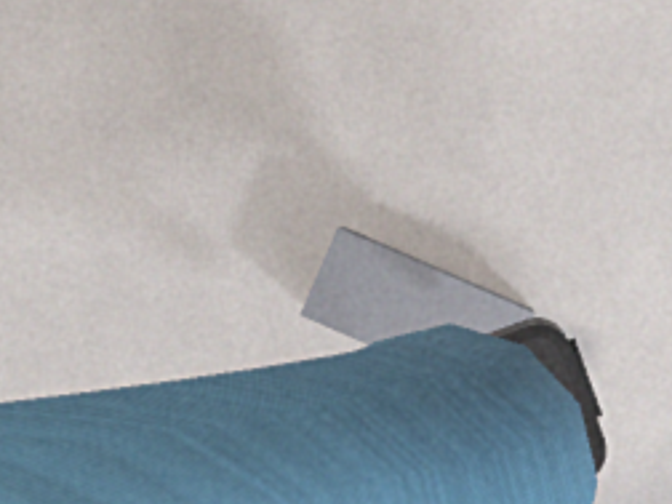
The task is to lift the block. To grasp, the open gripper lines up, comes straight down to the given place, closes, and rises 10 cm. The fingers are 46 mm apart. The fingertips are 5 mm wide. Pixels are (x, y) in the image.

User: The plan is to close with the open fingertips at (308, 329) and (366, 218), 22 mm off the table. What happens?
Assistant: It's held firmly, and lifts cleanly.
